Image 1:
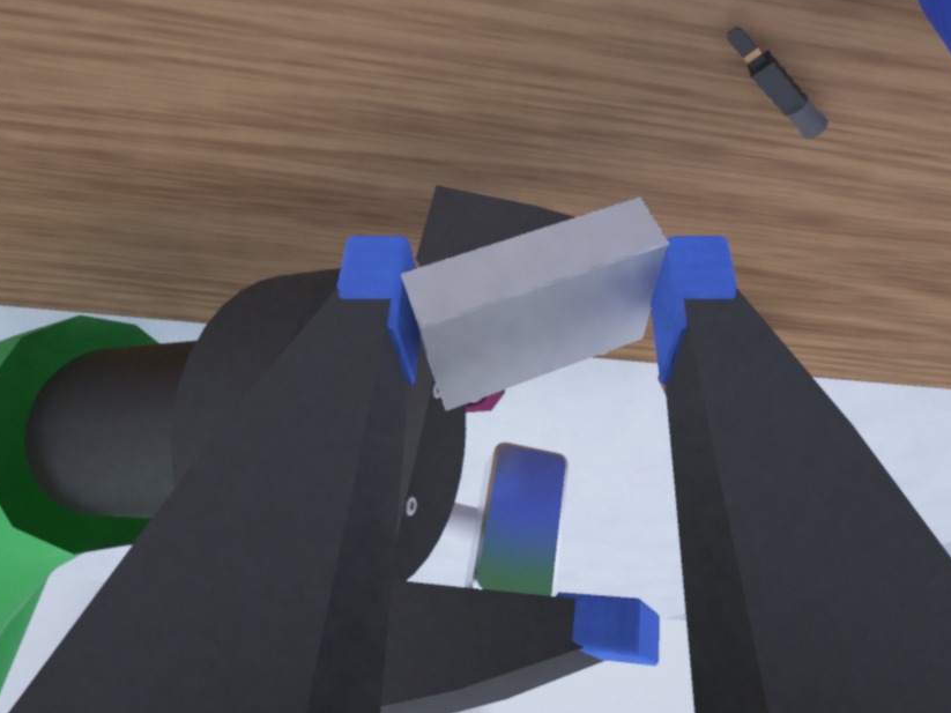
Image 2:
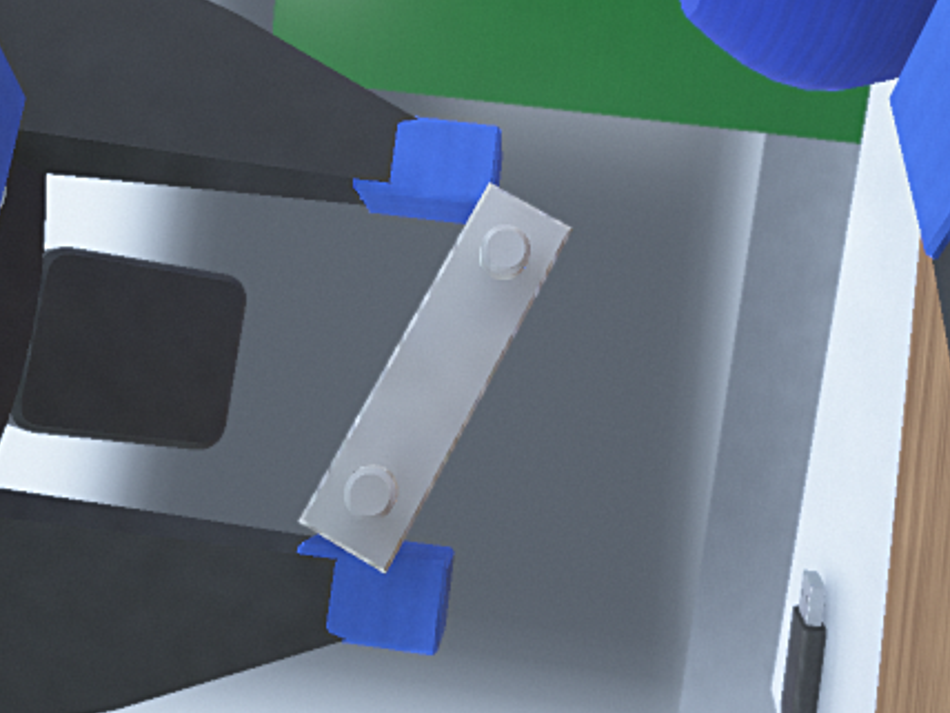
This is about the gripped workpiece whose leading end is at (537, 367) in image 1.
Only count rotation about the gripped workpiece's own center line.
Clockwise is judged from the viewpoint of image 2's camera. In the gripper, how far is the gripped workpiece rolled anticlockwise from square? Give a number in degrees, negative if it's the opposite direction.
-22
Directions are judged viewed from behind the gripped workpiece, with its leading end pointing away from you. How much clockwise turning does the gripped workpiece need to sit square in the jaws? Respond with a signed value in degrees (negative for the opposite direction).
22
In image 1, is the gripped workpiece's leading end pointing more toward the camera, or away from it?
away
